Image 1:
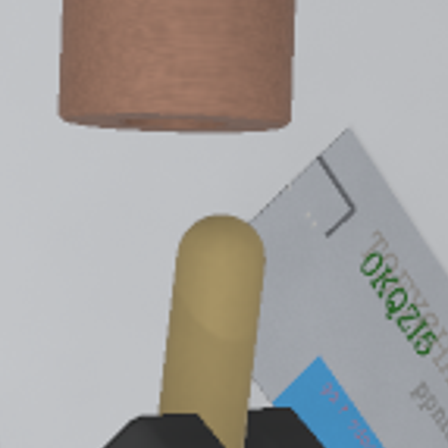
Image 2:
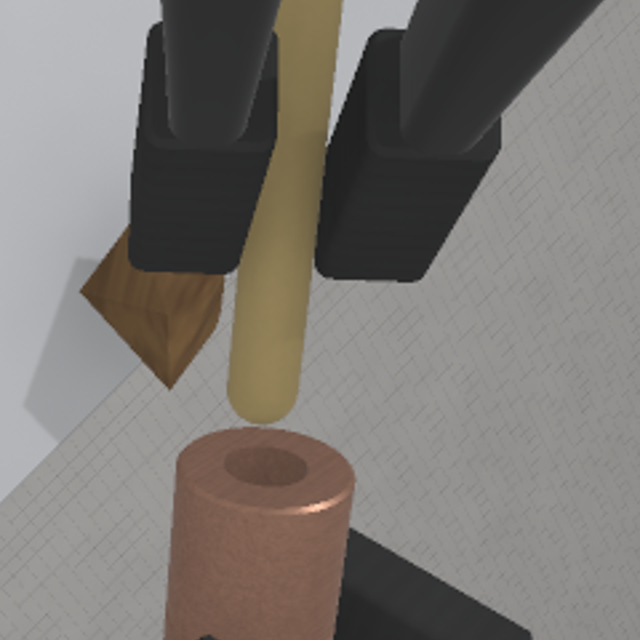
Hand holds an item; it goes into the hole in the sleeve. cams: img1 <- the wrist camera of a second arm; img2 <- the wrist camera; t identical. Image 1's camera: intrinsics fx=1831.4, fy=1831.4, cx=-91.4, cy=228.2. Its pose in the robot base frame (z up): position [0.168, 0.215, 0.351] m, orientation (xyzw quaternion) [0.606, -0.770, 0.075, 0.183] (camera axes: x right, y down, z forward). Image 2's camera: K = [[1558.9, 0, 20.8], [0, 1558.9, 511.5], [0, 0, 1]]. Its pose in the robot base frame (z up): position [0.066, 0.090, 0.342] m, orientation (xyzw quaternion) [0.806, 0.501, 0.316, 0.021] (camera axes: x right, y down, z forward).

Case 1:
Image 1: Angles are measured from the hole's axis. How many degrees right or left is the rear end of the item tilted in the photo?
4.5° left.

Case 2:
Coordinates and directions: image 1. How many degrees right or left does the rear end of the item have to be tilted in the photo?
4.5° right.

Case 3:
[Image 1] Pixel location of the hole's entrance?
[173, 123]

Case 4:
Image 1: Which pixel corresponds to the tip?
[226, 215]

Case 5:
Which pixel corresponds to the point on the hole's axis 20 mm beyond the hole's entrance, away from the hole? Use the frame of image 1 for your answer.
[162, 403]

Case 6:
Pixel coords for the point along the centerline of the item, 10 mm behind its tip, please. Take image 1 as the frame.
[209, 354]

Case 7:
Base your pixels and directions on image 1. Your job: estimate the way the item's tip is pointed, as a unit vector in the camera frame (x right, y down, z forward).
[0.11, -0.99, -0.02]

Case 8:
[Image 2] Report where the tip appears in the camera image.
[259, 421]

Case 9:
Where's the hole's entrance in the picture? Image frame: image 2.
[265, 466]

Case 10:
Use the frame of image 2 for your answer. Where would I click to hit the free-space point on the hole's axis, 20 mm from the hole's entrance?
[287, 262]

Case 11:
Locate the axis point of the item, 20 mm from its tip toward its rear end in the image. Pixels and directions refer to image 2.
[282, 199]

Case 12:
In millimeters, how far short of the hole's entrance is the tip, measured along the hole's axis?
6.4 mm

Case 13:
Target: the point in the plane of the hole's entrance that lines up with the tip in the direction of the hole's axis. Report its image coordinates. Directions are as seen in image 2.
[252, 484]

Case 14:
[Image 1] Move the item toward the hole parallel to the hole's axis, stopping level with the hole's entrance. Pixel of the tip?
[229, 124]

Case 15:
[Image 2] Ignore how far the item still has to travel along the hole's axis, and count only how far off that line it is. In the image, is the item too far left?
Yes

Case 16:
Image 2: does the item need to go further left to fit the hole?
no
